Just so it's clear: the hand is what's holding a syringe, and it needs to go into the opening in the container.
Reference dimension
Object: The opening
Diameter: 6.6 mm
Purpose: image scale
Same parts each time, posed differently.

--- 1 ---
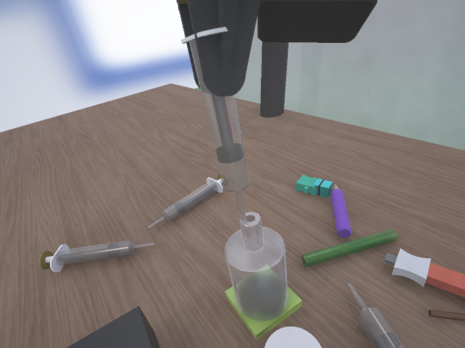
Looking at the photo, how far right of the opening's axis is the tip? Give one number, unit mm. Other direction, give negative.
-4.0

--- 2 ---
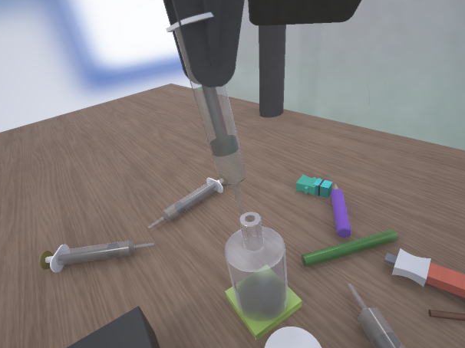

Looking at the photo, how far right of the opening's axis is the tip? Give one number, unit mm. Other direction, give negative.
-4.0

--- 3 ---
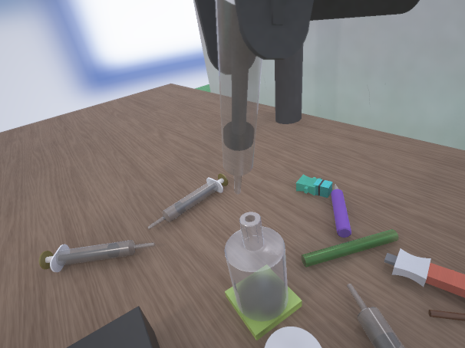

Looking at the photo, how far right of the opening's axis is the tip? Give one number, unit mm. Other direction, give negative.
-4.8

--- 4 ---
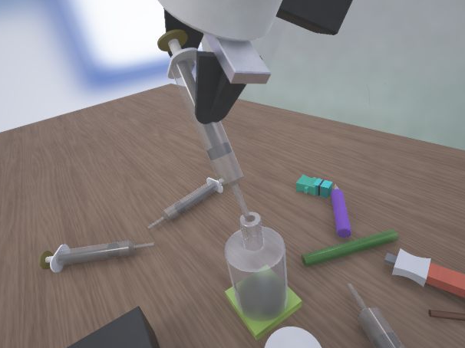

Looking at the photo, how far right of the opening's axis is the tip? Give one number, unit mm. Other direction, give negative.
-1.5

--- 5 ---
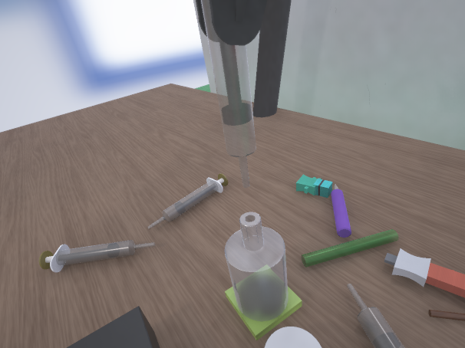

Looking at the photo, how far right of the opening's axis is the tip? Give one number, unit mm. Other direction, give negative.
0.8
